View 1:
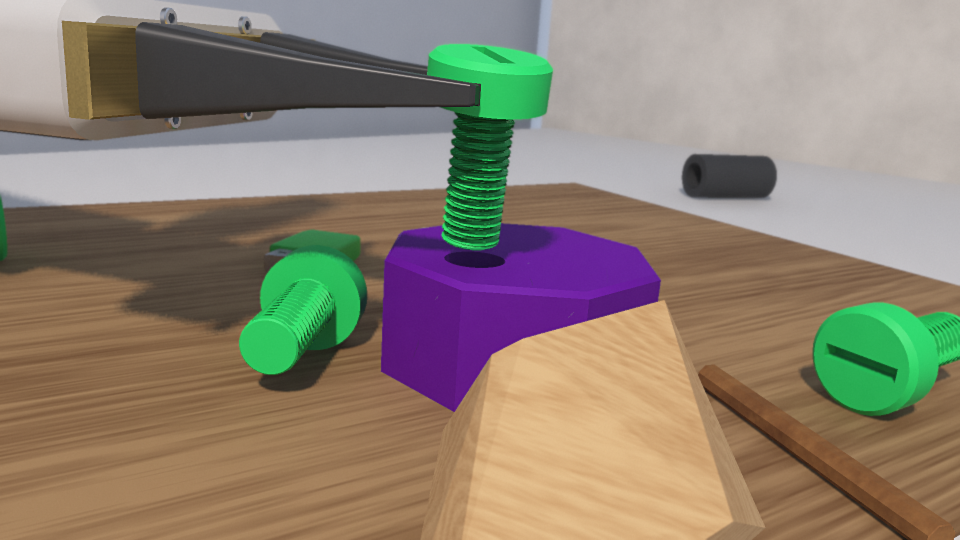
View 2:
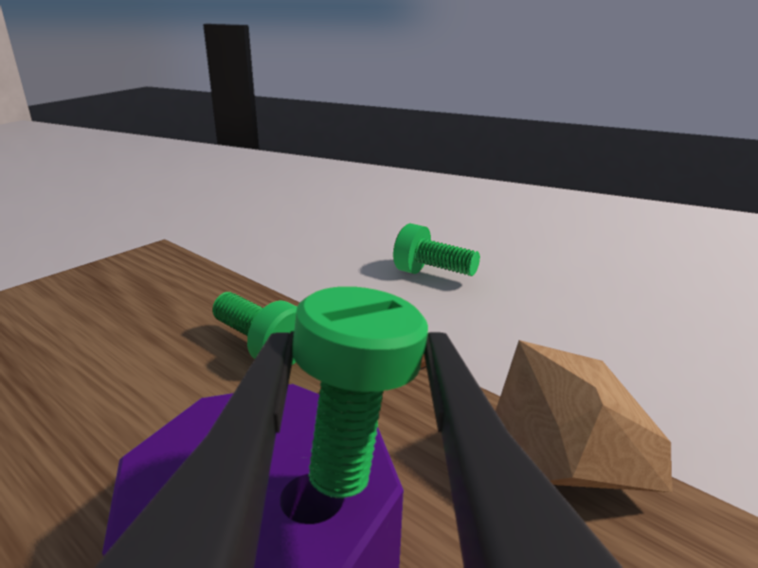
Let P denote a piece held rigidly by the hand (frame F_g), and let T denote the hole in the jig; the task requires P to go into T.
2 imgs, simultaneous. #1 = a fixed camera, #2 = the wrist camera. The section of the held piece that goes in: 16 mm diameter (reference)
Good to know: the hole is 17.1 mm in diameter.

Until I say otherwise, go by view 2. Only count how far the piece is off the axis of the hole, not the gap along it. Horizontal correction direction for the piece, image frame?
left
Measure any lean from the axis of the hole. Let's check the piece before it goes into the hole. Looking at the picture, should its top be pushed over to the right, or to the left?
Left
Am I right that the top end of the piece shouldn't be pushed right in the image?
Yes
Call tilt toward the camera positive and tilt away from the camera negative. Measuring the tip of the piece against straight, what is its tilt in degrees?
+4°
